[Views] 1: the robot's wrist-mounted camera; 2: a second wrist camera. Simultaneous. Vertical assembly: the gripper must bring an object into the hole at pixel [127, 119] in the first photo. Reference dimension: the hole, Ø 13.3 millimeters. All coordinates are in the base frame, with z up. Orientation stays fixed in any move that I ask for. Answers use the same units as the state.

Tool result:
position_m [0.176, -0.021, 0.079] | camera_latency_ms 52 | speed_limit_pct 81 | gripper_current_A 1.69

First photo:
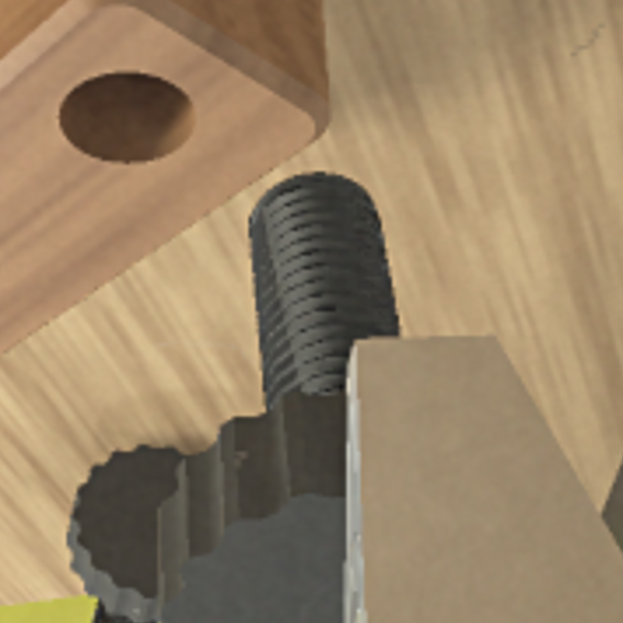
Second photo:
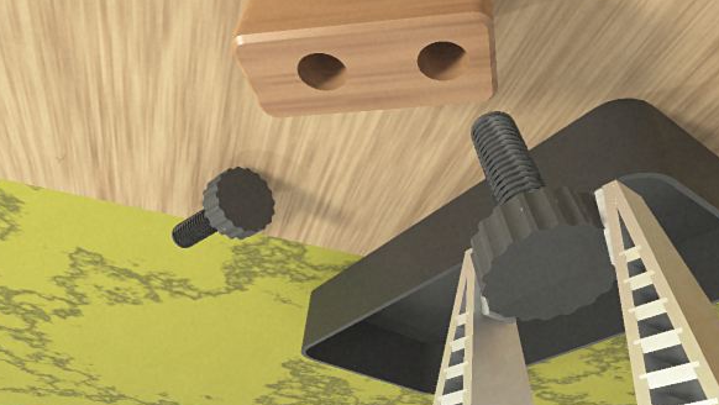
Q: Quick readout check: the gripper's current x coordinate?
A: 0.176

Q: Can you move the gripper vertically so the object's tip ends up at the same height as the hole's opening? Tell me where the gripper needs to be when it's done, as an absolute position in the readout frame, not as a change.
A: [0.176, -0.021, 0.067]

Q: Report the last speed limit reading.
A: 81%
